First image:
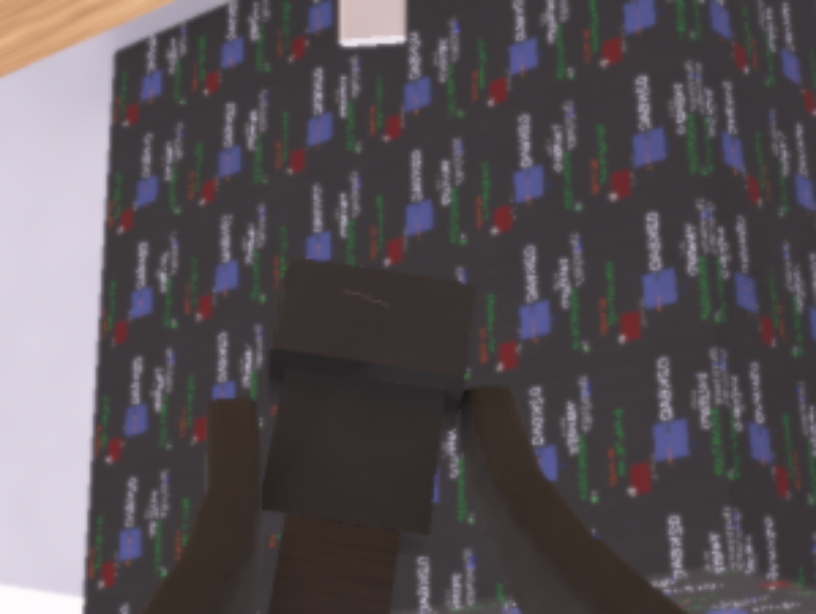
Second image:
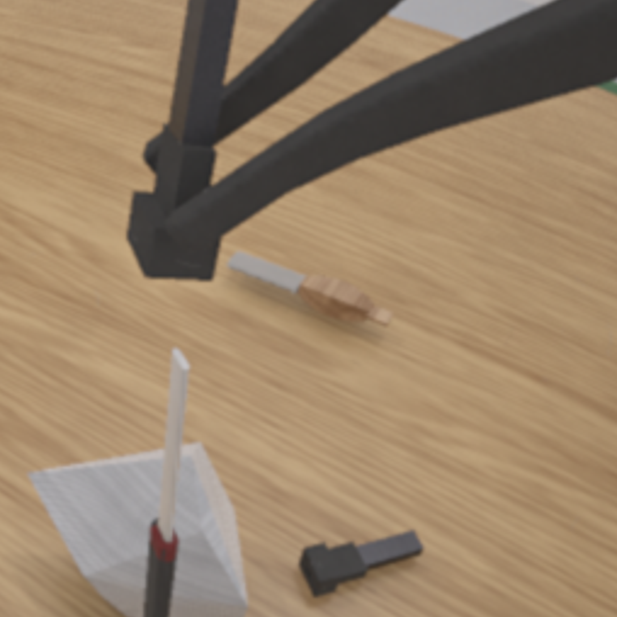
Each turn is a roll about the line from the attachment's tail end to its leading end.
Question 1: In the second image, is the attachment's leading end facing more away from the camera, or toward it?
Away
